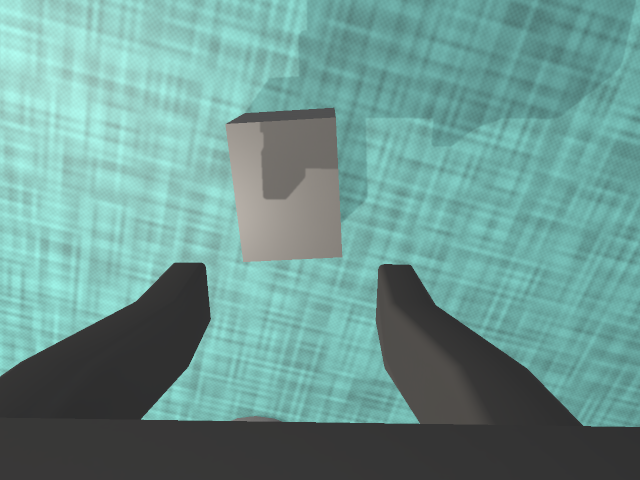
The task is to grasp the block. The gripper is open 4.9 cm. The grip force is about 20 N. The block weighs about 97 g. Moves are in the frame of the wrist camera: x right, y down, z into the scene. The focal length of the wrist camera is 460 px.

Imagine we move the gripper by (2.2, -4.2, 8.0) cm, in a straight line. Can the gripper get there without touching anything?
No.

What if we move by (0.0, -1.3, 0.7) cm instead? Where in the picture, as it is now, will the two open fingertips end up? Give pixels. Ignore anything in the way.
(214, 248) and (373, 250)

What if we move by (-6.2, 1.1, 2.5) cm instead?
(46, 316) and (187, 317)

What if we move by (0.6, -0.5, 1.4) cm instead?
(238, 272) and (391, 273)

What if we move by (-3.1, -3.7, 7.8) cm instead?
(181, 192) and (288, 193)

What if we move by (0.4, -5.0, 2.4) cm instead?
(238, 138) and (381, 139)

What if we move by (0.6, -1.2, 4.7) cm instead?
(252, 248) and (377, 249)

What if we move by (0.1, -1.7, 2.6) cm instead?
(229, 237) and (370, 238)

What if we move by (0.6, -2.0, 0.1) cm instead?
(229, 225) and (396, 227)
